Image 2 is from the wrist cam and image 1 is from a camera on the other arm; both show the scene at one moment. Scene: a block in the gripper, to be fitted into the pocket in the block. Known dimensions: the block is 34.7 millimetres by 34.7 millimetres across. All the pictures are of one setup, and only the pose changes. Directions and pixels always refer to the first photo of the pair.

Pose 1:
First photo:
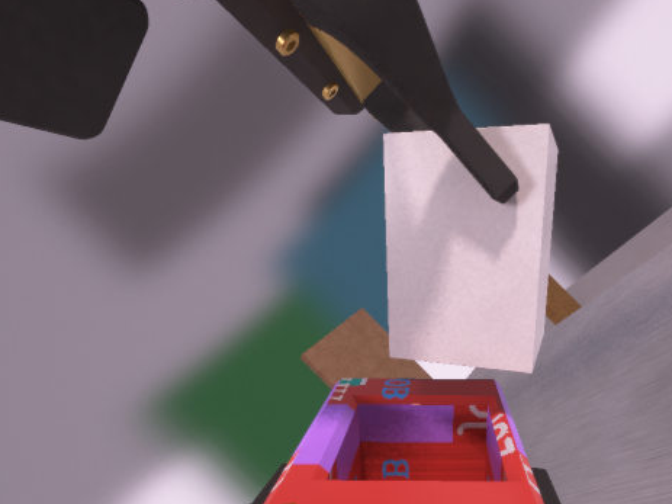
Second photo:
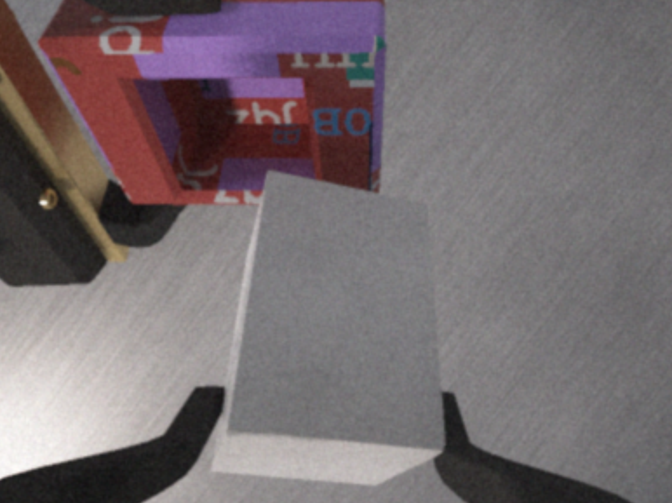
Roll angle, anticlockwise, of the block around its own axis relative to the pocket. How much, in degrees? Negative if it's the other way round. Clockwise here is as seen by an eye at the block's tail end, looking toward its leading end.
-18

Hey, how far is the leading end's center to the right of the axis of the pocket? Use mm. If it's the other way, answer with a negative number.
13

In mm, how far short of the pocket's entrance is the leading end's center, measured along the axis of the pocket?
14 mm

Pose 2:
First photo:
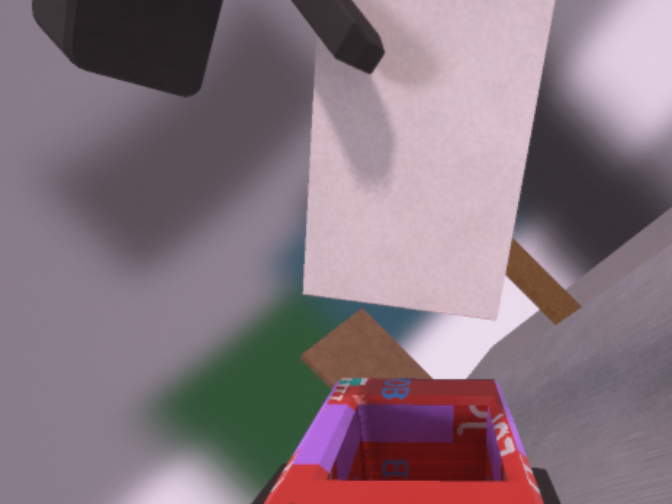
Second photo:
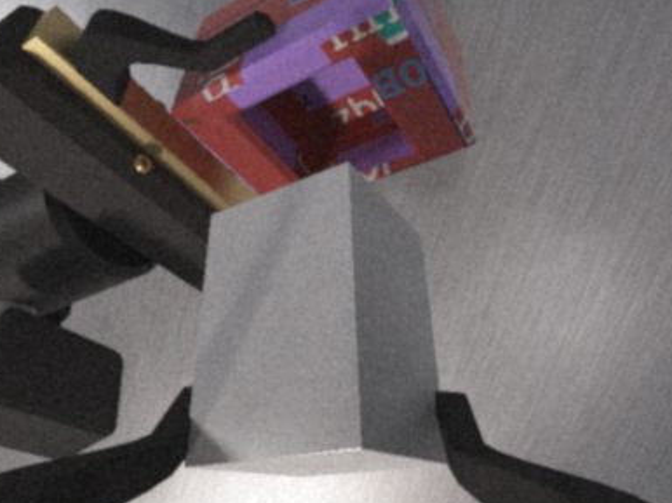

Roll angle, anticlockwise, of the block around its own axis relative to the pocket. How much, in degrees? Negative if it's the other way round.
0

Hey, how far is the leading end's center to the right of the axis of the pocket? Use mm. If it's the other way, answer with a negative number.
-3

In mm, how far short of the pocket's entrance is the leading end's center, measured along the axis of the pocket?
32 mm

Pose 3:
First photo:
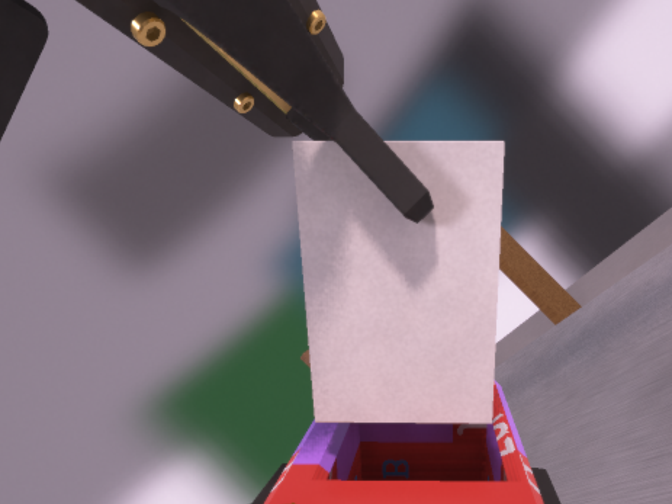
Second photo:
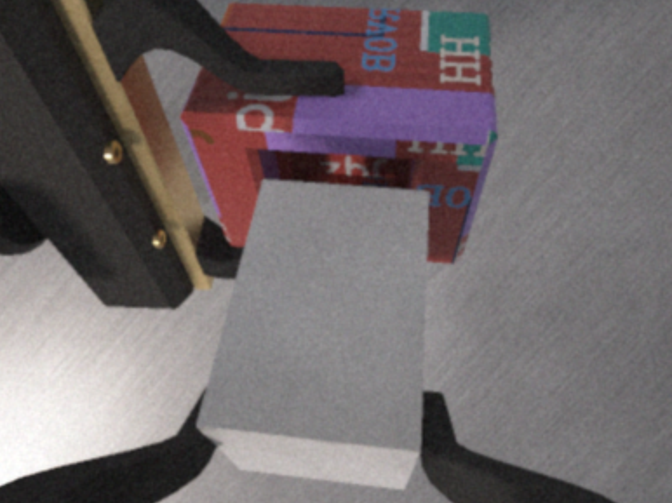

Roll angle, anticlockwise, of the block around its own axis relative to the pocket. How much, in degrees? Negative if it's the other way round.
0

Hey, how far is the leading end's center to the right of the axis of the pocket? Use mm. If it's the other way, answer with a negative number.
-2

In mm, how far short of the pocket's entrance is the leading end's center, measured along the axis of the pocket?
9 mm
